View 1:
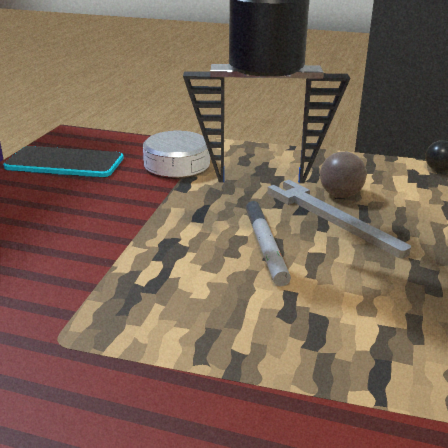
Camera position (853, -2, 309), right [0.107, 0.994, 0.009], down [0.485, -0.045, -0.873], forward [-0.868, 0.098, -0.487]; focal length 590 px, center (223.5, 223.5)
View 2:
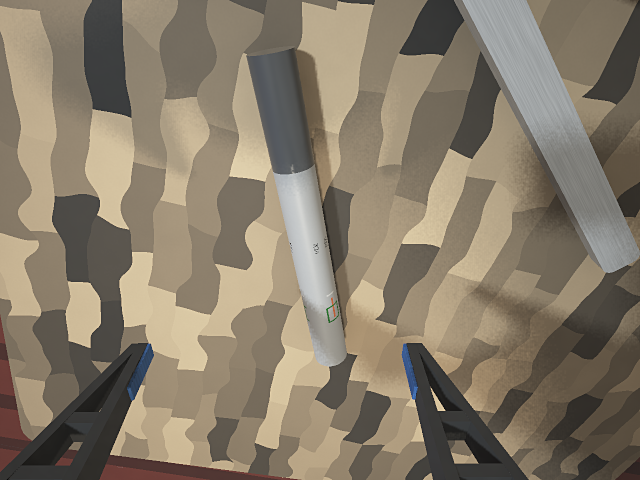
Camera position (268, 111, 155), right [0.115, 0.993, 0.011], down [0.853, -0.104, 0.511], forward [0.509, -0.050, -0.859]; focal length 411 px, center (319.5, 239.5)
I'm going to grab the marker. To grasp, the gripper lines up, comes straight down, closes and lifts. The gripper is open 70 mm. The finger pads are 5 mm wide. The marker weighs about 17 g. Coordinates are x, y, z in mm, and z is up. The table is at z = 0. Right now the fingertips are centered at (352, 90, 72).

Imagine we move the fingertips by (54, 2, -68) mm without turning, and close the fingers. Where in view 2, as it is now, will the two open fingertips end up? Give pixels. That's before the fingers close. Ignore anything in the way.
(238, 325) and (381, 325)

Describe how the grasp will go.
It's held firmly, and lifts cleanly.
